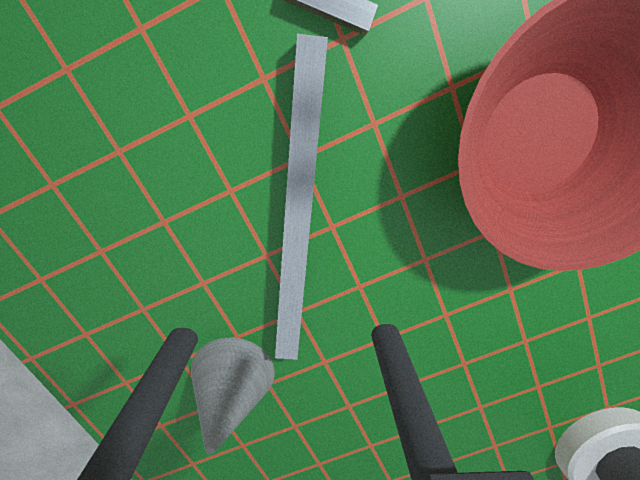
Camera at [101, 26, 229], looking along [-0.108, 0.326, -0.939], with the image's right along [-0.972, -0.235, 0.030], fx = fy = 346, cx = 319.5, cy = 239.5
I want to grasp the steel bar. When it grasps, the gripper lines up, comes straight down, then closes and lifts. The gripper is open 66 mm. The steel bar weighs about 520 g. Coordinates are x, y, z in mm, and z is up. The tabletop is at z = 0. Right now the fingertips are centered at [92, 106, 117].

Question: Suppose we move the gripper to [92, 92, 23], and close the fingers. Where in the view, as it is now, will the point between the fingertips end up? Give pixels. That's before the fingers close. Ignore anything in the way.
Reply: [298, 226]

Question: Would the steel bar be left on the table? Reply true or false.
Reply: true

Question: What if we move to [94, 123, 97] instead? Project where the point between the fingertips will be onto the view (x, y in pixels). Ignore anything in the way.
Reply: [275, 337]

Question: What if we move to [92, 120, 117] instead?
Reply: [278, 362]

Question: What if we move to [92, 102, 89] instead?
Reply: [291, 291]

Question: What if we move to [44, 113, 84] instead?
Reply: [381, 325]
